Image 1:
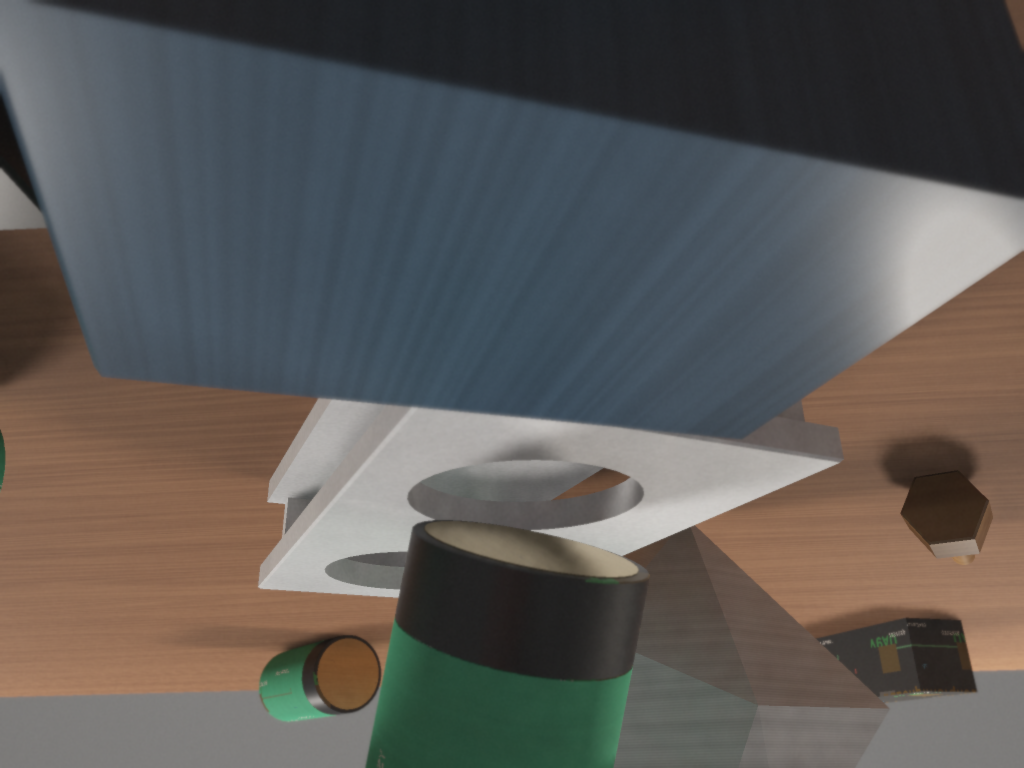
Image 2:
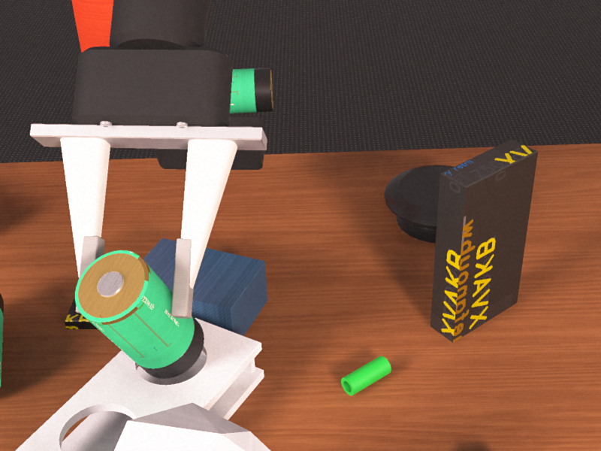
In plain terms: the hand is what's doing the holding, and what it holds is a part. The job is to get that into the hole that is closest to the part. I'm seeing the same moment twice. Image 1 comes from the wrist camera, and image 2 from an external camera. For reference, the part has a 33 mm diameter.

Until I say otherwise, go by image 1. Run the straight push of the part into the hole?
No. Tilt the part's rear end 12° right and 23° towards the camera, pivoting on its leading end. Move the part 1 mm left and 2 mm away from the camera. Then slide it straight in.
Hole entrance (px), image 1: (525, 499)
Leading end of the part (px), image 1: (531, 546)
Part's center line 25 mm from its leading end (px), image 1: (496, 726)
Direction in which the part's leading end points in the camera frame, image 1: [0.19, -0.98, 0.02]
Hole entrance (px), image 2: (171, 359)
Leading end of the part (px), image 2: (171, 345)
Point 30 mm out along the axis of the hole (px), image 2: (162, 310)
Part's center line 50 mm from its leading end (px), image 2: (123, 297)
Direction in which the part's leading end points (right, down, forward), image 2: [0.28, 0.52, 0.81]
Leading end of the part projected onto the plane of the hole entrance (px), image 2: (173, 356)
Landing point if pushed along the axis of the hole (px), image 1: (529, 496)

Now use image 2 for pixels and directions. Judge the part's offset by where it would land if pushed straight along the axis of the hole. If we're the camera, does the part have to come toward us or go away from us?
toward us

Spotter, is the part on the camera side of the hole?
No
